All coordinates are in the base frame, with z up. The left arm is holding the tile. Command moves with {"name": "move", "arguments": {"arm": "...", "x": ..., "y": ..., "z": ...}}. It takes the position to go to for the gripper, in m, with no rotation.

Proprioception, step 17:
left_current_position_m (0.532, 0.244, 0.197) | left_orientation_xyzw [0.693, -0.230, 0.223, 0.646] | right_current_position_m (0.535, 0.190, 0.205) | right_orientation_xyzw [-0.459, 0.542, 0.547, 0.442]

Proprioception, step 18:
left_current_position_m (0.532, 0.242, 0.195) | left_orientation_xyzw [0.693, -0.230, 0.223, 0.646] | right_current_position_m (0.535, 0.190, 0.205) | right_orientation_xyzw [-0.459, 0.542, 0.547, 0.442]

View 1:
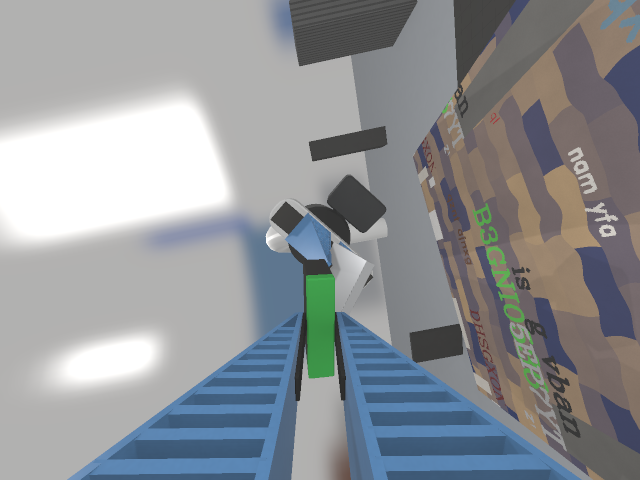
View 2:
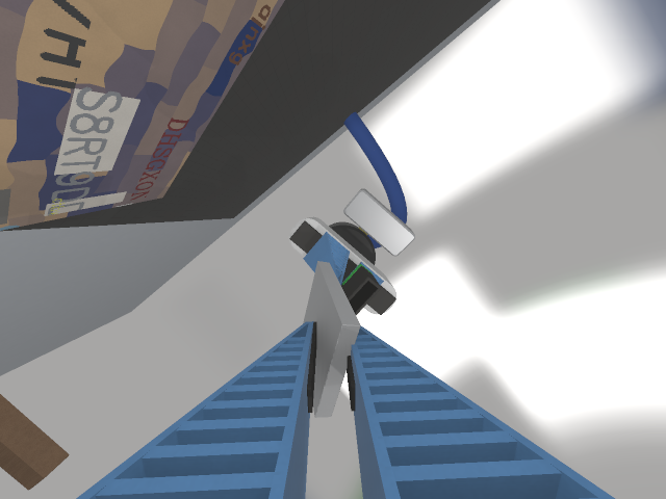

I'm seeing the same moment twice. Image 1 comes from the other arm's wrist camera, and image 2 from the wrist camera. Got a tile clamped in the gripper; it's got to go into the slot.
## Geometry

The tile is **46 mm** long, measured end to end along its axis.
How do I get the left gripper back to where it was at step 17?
{"name": "move", "arguments": {"arm": "left", "x": 0.532, "y": 0.244, "z": 0.197}}
